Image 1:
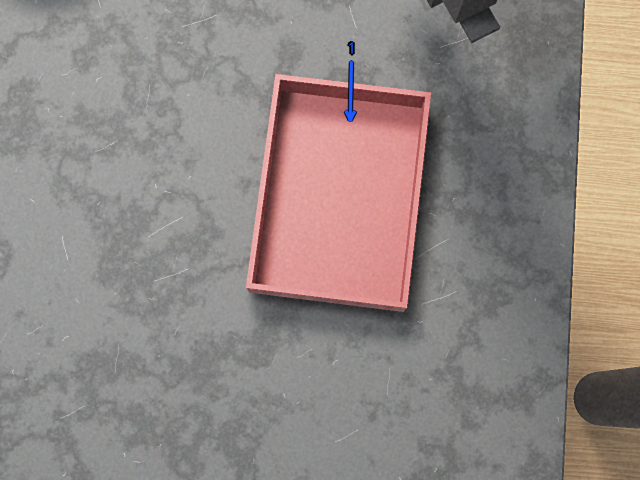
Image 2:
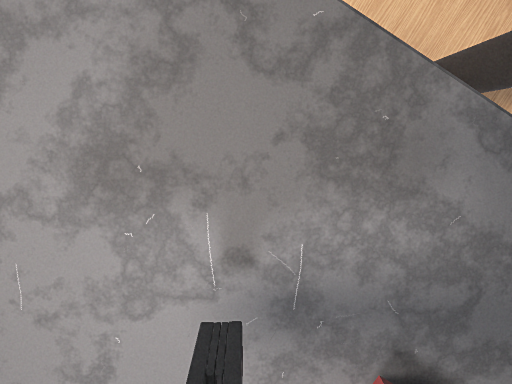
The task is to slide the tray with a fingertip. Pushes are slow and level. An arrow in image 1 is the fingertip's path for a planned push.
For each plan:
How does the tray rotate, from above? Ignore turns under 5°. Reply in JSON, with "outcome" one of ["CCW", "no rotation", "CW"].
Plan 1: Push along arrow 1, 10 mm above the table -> {"outcome": "no rotation"}
